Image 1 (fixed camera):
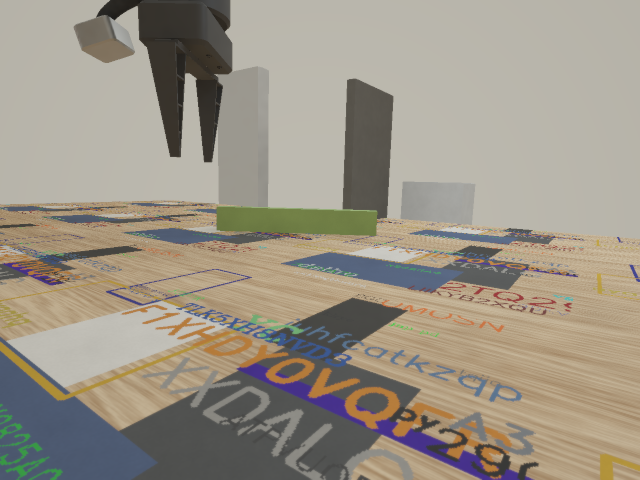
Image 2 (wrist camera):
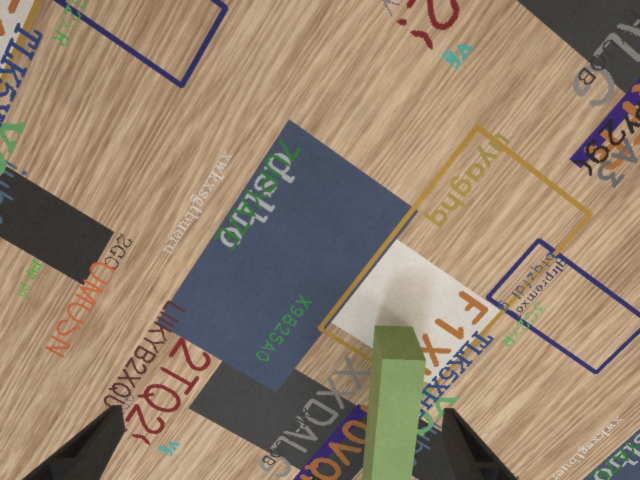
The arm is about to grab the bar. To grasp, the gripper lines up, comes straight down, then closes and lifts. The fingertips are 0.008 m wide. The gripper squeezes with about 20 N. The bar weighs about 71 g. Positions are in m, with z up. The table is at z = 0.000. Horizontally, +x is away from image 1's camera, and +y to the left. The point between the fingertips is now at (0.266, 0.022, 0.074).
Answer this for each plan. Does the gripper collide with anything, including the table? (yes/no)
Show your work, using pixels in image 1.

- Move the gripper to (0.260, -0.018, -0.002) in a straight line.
Path of the gripper's tip: (193, 160) to (232, 238)
Height above the table: 0.074 m to -0.002 m
After 0.055 m, a finger hits the bar at (227, 206).
Answer: yes
